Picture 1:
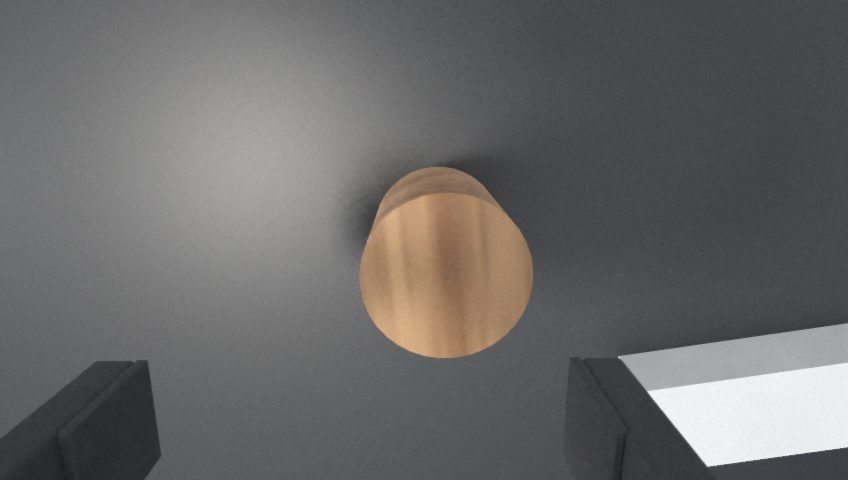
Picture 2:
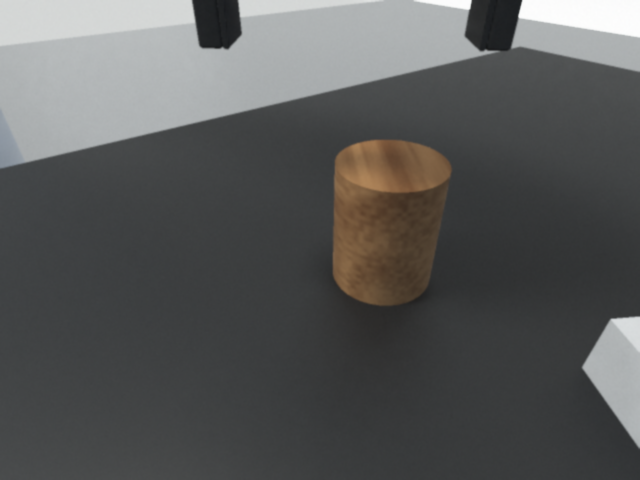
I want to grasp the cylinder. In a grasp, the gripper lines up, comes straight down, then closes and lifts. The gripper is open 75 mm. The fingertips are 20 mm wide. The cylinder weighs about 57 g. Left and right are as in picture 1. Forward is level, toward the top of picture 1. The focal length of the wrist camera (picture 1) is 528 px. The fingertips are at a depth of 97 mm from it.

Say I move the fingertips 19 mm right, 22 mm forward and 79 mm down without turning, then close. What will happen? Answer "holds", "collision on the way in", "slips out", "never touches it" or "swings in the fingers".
holds

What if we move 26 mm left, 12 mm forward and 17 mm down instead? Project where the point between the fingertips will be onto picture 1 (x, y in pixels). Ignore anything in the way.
(240, 311)

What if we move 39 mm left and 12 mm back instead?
(156, 463)
